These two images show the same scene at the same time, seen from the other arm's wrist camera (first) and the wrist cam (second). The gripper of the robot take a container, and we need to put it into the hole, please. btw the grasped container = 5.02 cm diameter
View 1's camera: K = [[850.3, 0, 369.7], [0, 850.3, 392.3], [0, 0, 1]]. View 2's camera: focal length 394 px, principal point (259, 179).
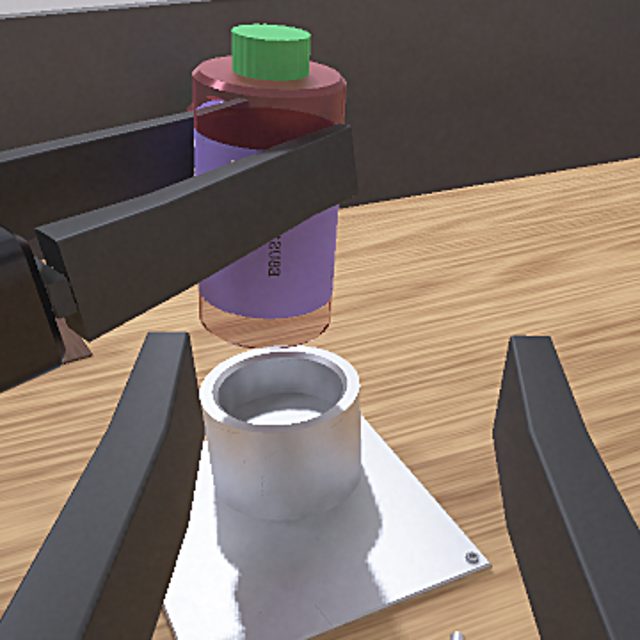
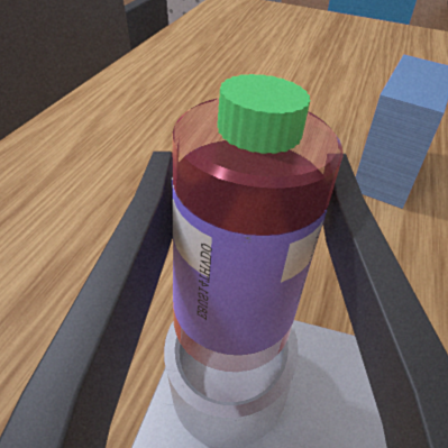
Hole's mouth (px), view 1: (280, 385)
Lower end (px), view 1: (265, 319)
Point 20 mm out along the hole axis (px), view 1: (276, 343)
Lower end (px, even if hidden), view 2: (232, 316)
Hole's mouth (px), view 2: (232, 344)
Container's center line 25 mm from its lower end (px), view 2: (238, 278)
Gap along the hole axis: 32.0 mm
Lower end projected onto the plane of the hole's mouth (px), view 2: (231, 351)
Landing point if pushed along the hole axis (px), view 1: (272, 388)

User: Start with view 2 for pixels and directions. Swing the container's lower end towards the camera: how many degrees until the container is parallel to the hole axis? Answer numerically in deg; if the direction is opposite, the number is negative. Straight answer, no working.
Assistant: -5.0

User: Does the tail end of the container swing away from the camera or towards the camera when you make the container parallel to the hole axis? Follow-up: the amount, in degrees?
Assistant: 5.0° towards

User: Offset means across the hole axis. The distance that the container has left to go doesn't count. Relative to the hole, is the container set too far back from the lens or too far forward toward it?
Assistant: Too far forward toward the lens, 3.7 mm.

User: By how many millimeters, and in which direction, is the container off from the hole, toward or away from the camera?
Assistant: 3.7 mm toward the camera

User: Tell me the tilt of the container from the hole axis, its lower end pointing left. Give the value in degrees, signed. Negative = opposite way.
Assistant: +3.5

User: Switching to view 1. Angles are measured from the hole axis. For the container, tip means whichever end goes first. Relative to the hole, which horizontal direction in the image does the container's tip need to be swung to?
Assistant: Right
